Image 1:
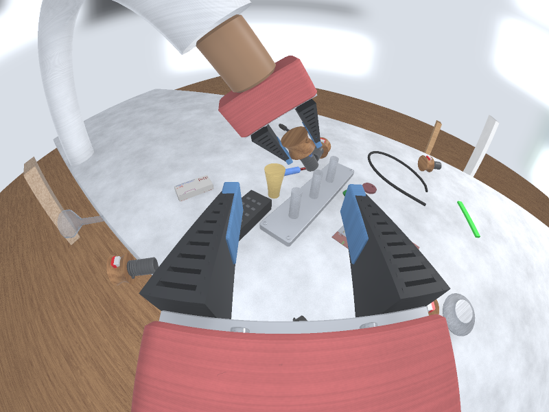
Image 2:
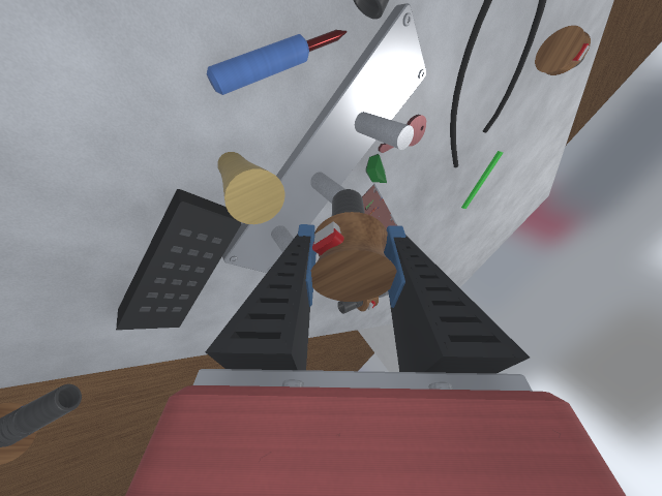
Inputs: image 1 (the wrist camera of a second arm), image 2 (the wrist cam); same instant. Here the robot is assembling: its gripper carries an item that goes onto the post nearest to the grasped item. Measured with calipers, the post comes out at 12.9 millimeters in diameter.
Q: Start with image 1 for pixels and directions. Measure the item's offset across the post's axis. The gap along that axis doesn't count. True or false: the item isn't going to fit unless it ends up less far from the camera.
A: True

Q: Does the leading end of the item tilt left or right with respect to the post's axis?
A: Right

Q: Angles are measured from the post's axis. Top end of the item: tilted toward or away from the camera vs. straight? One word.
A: toward

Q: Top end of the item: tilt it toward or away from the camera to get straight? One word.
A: away

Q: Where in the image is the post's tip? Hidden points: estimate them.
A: (318, 172)

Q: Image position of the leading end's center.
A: (312, 166)

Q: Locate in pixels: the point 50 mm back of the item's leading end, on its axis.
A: (295, 138)

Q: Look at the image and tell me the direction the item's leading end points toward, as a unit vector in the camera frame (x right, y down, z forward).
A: [0.50, 0.52, 0.69]

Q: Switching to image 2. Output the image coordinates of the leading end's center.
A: (347, 202)

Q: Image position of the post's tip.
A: (350, 205)

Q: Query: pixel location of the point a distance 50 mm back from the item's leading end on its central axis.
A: (352, 272)

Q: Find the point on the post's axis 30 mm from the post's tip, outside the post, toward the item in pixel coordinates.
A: (384, 231)

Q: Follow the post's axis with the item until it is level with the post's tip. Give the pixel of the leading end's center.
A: (342, 198)

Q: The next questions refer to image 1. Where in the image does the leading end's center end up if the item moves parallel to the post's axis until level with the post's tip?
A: (311, 169)
